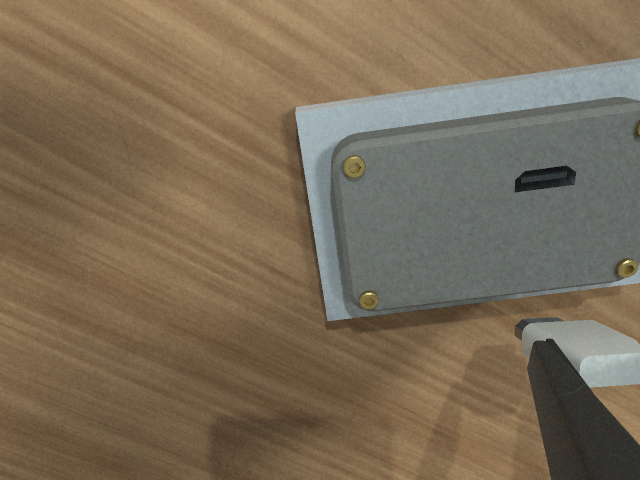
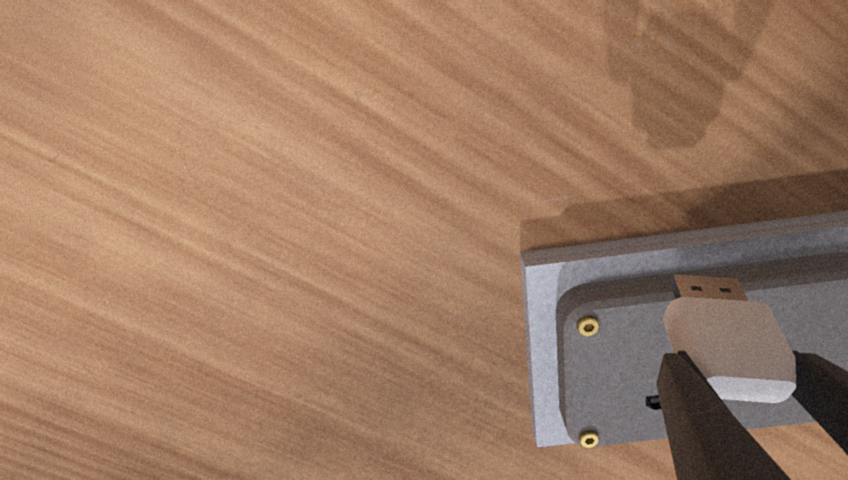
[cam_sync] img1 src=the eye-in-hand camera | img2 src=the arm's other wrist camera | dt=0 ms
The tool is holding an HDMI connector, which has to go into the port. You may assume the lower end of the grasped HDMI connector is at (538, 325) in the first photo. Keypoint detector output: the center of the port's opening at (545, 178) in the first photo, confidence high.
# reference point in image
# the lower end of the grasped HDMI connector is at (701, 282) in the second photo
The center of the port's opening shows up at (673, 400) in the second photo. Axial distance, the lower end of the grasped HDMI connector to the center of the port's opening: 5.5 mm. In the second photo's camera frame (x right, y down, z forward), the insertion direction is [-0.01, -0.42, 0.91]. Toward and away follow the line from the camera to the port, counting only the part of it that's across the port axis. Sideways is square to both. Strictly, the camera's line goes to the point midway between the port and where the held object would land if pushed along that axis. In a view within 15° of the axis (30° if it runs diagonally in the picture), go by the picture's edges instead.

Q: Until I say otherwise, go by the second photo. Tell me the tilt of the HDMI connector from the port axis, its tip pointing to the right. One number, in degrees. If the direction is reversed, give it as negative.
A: 15
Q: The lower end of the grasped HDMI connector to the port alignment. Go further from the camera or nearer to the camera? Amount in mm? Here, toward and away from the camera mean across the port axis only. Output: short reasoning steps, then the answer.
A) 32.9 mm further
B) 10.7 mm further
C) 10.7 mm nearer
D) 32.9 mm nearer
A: The second photo: tip at (701, 282), port at (673, 400)
The first photo: tip at (538, 325), port at (545, 178)
Let g be the gap along the axis, d the offset away from the second photo's camera, and s the offset to the right in the second photo
s ≈ 22.4 mm
In the second photo it looks -19.3 mm out along the axis: 0.74 g + 0.67 d - 0.06 s = -19.3
In the first photo it looks 23.5 mm out along the axis: 0.52 g - 0.81 d - 0.27 s = 23.5
Solving: g = 5.5 mm, d = -32.9 mm
Final answer: A
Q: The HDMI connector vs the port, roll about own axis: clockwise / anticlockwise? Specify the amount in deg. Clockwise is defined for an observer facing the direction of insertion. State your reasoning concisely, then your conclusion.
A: Across its tip, its midline runs from (669, 280) to (733, 284)
Matched to the port, that would run from (669, 283) to (734, 281)
So it's rolled about 8° clockwise
Final answer: 8° clockwise
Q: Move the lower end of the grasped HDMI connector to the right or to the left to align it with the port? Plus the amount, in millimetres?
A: 22.4 mm left
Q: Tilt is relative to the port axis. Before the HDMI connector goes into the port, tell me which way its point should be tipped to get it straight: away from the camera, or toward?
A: Away
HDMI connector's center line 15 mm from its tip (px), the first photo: (574, 346)
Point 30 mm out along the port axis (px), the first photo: (616, 227)
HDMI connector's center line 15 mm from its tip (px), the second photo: (723, 334)
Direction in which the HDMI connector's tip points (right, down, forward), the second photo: [0.09, -0.65, 0.75]
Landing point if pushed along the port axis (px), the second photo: (690, 271)
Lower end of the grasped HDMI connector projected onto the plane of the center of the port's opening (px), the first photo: (530, 314)
